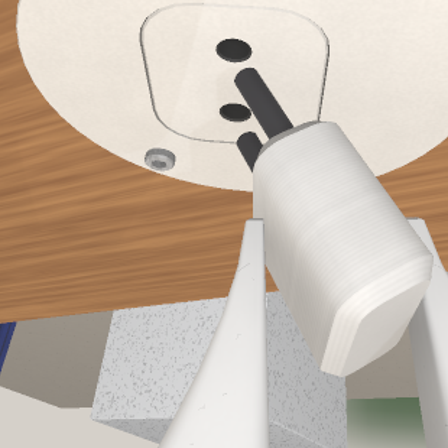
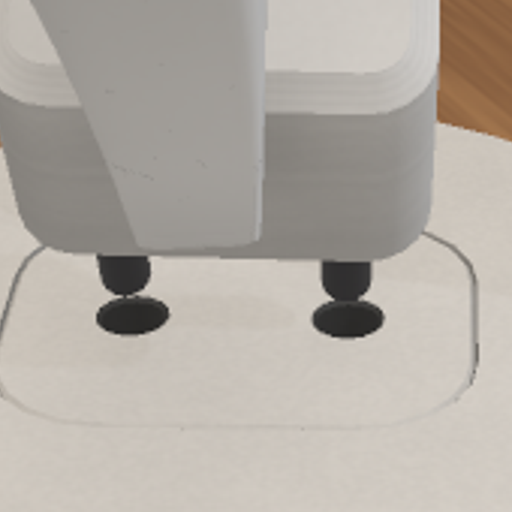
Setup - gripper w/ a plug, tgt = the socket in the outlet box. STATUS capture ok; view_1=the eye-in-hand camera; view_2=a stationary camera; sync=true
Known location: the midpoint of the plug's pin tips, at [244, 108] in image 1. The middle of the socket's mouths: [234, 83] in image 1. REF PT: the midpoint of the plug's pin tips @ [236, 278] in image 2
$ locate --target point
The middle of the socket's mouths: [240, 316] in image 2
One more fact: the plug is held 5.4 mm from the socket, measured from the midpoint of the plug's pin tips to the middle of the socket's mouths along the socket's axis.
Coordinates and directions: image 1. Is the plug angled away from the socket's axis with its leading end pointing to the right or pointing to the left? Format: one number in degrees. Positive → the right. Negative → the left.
-30.9
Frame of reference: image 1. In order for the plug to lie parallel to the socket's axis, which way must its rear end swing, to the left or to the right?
Left
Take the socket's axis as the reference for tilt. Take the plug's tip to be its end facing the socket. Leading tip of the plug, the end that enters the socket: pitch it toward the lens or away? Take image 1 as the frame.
Toward the lens
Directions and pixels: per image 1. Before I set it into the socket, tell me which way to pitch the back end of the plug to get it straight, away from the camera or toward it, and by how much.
Away from the camera by 3.9°
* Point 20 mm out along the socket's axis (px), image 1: [223, 179]
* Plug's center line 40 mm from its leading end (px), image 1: [370, 314]
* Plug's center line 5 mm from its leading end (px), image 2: [233, 251]
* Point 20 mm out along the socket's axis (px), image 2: [235, 116]
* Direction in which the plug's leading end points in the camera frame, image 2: [-0.04, 0.55, 0.83]
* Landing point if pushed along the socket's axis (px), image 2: [237, 331]
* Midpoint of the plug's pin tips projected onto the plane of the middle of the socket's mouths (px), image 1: [247, 84]
